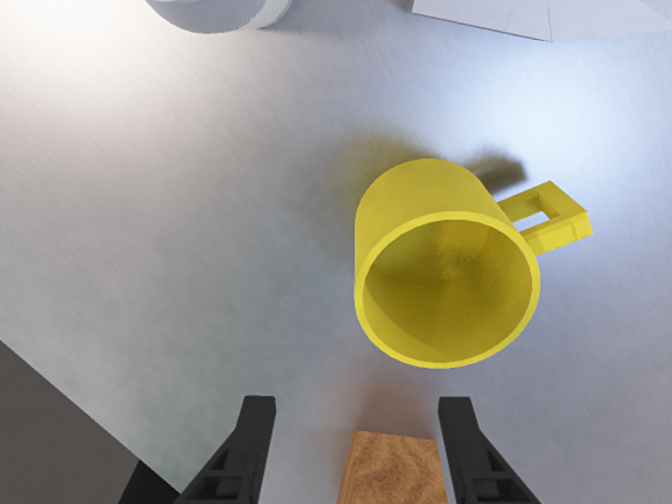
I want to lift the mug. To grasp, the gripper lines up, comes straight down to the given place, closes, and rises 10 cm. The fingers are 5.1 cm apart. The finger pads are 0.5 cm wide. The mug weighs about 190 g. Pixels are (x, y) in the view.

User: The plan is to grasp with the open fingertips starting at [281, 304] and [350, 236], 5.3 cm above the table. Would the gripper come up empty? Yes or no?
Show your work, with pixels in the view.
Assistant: Way in: a finger hits the mug at [371, 250].
Answer: Yes
